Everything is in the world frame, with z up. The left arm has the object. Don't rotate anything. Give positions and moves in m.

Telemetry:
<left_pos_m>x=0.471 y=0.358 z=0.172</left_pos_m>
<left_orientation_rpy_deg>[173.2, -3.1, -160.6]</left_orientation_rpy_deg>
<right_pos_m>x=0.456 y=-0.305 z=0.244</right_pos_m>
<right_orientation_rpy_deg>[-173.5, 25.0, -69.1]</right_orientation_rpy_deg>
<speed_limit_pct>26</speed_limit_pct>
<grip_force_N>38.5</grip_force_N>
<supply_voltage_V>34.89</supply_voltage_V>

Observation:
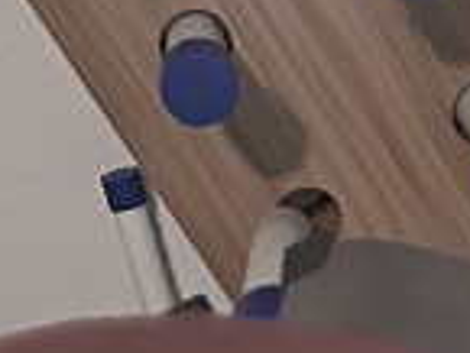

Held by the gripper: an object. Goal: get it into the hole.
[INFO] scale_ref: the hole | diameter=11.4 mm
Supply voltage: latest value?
34.89 V
